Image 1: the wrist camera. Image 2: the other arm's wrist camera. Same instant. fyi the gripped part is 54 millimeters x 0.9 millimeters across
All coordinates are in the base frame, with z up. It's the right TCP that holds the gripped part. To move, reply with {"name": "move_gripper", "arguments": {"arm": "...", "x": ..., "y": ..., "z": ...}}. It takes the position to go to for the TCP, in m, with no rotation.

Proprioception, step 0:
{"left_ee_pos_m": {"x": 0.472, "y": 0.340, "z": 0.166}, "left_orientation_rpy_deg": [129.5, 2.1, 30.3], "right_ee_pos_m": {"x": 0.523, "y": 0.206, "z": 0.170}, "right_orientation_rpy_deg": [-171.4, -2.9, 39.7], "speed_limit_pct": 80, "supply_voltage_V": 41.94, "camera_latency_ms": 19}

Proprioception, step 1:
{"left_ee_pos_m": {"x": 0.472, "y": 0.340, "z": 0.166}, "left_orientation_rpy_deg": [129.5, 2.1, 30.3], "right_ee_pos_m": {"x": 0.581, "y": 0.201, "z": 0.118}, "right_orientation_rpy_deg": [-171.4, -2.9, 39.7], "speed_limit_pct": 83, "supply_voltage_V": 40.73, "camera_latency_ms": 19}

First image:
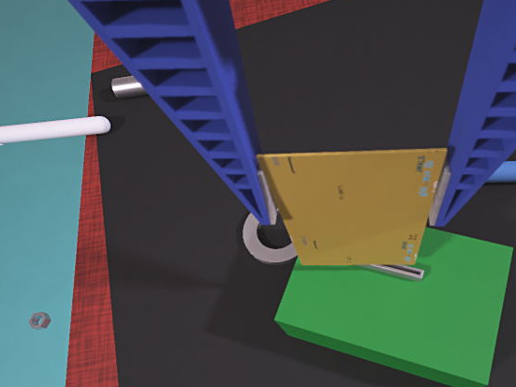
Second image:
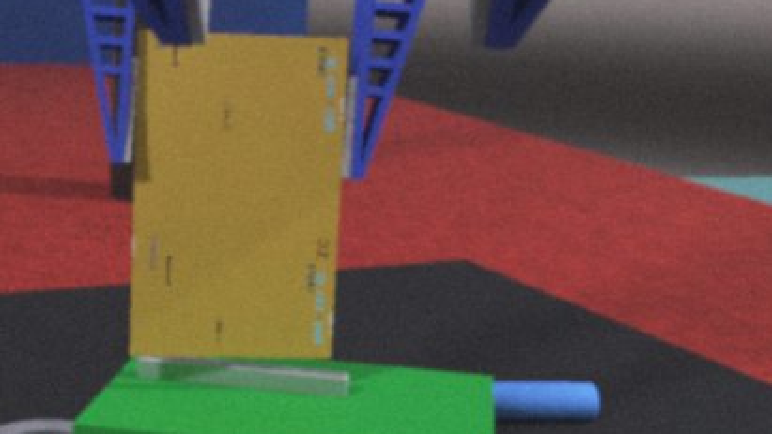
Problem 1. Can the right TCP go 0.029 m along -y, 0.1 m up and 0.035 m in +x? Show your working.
Now at {"x": 0.581, "y": 0.201, "z": 0.118}
Move by {"x": 0.035, "y": -0.029, "z": 0.100}
x: 0.581 + 0.035 = 0.616
y: 0.201 - 0.029 = 0.172
z: 0.118 + 0.100 = 0.218
Answer: {"name": "move_gripper", "arguments": {"arm": "right", "x": 0.616, "y": 0.172, "z": 0.218}}
